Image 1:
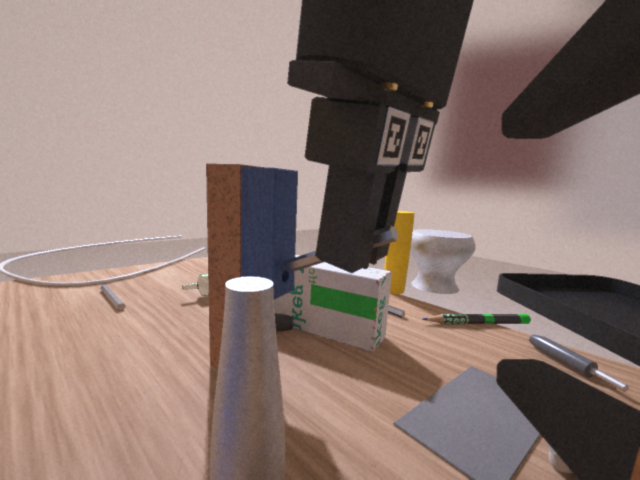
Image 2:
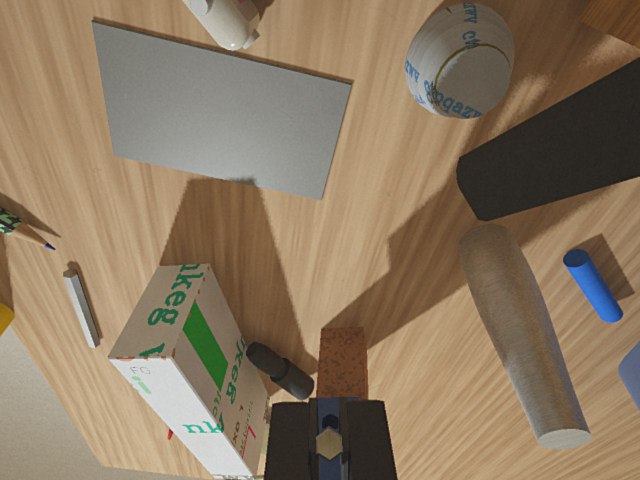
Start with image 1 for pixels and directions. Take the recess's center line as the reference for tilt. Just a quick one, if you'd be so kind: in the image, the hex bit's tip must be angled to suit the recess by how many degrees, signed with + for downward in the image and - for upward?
-19°
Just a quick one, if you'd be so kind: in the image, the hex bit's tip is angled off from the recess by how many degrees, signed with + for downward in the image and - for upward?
+19°
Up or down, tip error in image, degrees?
Down 19°
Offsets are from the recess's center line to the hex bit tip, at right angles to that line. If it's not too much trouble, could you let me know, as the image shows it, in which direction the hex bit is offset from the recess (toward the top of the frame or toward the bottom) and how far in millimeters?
Toward the top of the frame, 4.9 mm
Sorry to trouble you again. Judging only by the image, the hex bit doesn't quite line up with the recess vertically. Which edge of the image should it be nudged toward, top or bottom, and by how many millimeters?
Bottom, 4.9 mm
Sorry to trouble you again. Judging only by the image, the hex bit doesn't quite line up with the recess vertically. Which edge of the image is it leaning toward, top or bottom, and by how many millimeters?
Top, 4.9 mm
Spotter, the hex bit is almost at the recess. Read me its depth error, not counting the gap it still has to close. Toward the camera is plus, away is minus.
+1.5 mm
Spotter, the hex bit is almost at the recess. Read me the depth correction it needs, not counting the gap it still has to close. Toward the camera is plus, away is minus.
-1.5 mm
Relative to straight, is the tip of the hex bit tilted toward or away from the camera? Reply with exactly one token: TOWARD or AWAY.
AWAY
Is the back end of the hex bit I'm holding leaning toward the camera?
Yes.
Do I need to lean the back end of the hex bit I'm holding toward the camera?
No.
